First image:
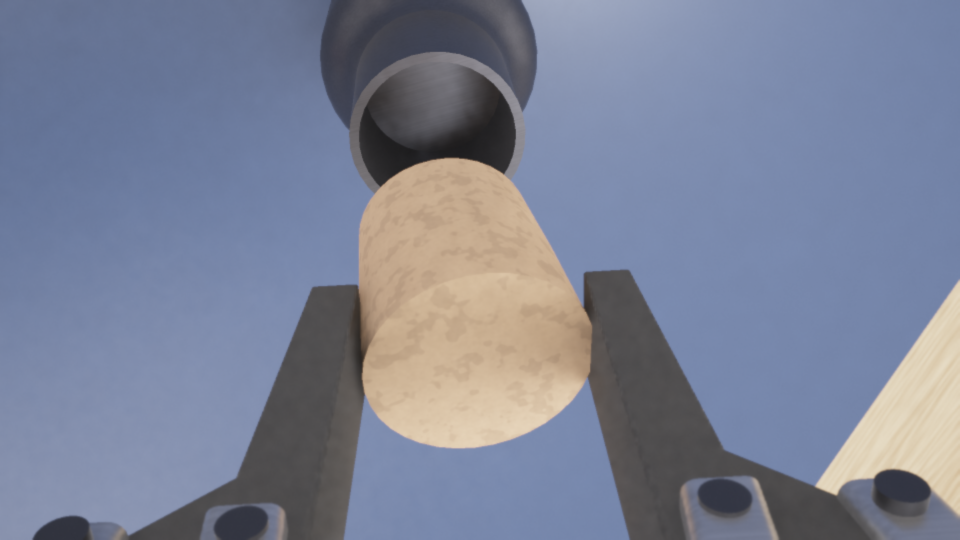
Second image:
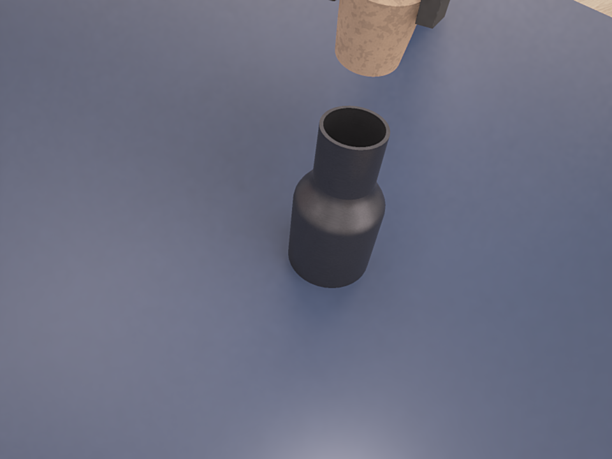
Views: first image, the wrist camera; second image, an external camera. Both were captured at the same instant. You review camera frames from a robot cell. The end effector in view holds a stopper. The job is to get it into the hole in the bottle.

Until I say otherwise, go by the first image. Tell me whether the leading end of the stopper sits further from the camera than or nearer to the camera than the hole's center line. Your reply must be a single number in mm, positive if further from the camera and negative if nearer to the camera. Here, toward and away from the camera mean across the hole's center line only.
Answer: 1.4
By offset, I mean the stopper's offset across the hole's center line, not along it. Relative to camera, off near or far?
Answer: Far
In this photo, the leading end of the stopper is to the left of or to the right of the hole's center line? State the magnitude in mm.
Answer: left, 0.5 mm
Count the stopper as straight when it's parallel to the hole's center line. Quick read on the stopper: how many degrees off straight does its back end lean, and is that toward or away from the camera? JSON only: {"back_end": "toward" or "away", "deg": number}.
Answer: {"back_end": "away", "deg": 9}
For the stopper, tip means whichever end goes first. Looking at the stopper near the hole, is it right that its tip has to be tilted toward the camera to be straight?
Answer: No
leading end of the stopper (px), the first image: [444, 232]
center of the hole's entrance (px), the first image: [437, 138]
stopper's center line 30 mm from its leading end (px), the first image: [479, 362]
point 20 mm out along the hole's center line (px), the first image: [442, 181]
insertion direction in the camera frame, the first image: [-0.08, -0.48, 0.87]
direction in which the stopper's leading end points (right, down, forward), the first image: [-0.18, -0.60, 0.78]
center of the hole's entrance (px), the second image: [354, 126]
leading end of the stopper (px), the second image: [367, 53]
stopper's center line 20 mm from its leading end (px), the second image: [379, 7]
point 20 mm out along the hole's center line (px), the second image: [362, 88]
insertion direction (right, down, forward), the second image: [-0.08, 0.64, 0.77]
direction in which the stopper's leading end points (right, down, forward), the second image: [-0.09, 0.49, 0.87]
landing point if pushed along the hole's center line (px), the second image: [352, 127]
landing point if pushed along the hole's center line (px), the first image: [435, 146]
